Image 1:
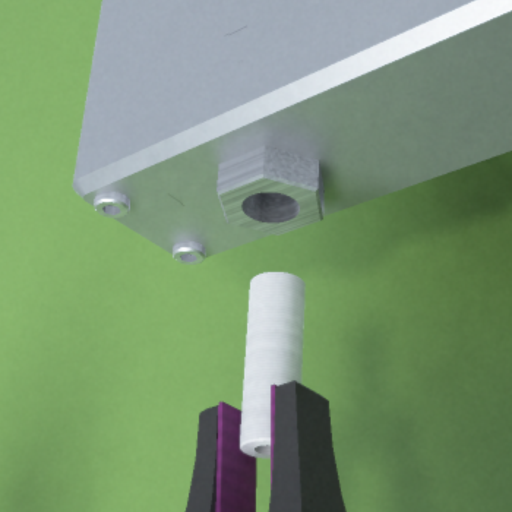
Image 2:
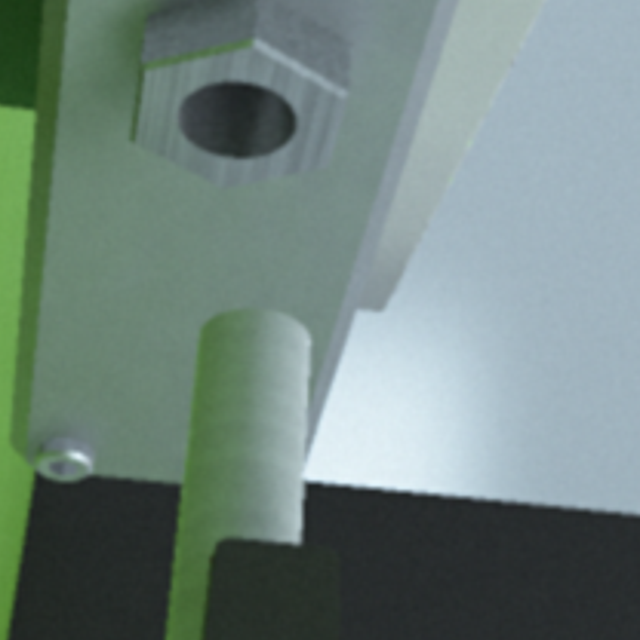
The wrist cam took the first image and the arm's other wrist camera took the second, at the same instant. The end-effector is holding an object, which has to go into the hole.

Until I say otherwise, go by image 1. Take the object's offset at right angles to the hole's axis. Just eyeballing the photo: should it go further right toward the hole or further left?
It should go further left.

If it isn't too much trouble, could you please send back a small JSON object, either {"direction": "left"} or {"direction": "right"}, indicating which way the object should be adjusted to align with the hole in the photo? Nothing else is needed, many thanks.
{"direction": "left"}

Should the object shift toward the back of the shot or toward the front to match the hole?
Toward the back

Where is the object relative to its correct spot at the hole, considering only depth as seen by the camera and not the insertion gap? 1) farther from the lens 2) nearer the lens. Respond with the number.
2
